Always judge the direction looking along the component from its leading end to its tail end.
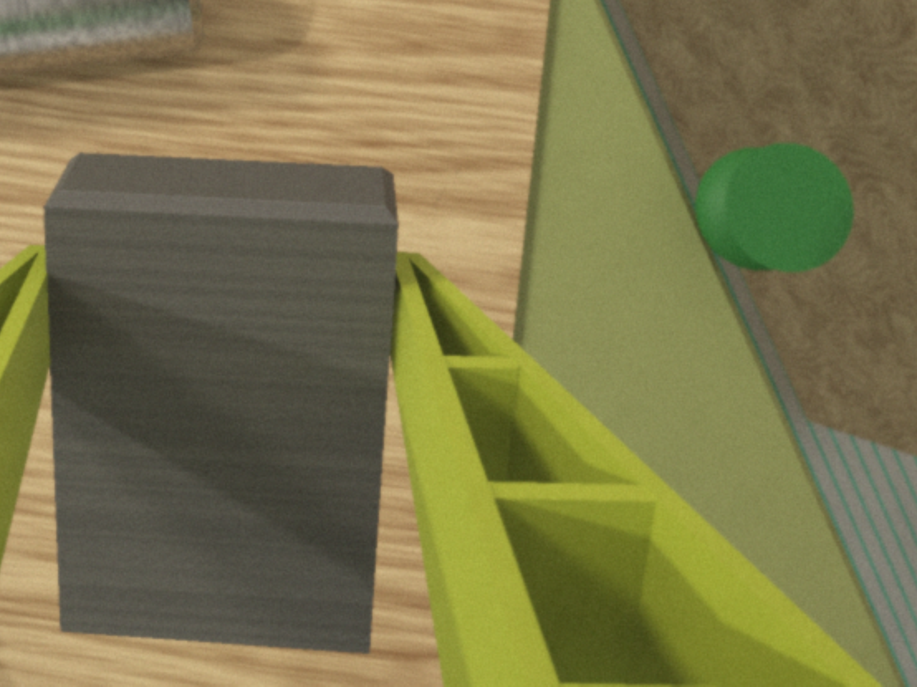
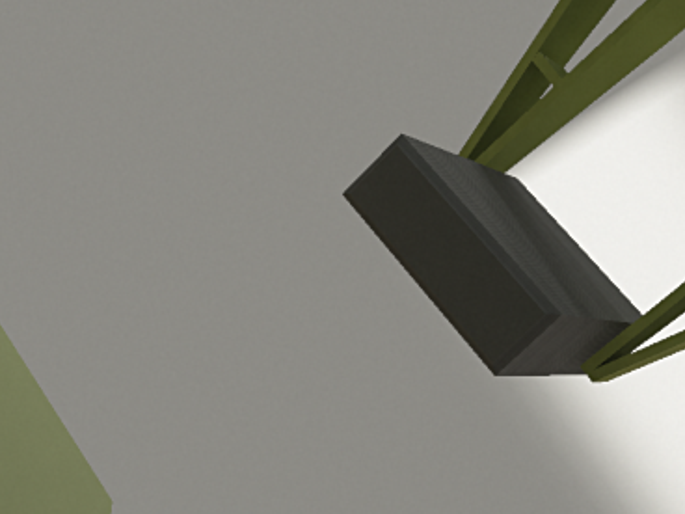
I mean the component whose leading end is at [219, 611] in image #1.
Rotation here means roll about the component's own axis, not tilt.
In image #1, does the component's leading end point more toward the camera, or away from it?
away
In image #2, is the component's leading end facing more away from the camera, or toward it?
toward
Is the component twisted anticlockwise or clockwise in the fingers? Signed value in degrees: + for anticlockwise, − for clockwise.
4
